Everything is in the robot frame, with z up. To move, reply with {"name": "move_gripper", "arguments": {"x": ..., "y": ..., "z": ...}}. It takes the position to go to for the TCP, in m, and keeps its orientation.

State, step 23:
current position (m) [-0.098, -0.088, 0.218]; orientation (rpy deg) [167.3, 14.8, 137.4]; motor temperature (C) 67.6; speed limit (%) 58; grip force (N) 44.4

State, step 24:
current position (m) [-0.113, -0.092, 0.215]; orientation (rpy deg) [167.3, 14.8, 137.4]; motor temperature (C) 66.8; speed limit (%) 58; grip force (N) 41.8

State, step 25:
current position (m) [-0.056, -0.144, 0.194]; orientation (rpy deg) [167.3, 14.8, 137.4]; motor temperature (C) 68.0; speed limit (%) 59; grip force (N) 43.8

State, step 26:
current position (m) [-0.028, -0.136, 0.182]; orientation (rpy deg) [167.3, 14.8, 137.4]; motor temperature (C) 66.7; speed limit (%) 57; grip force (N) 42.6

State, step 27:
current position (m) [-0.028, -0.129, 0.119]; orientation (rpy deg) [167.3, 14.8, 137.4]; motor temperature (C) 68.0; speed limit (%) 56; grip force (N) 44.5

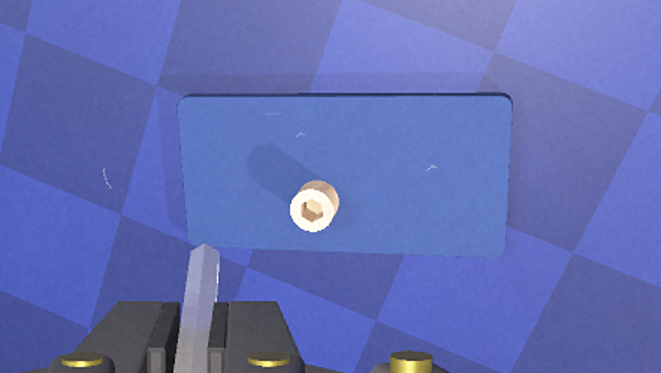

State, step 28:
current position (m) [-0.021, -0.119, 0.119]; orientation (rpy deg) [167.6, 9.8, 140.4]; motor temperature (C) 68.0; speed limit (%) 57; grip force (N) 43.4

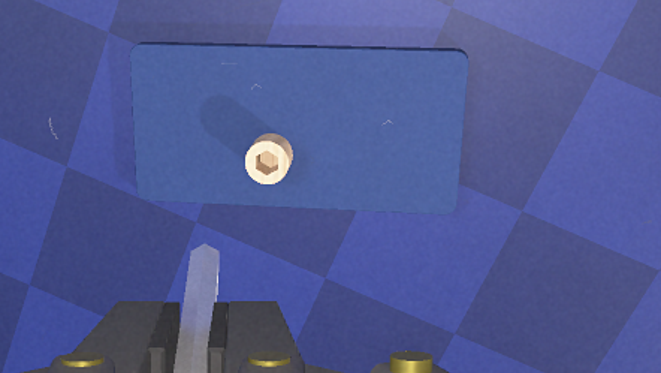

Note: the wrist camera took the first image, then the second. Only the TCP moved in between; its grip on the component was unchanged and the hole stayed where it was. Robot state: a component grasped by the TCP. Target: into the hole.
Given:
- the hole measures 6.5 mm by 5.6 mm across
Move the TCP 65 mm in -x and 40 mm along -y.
{"name": "move_gripper", "arguments": {"x": -0.086, "y": -0.159, "z": 0.119}}
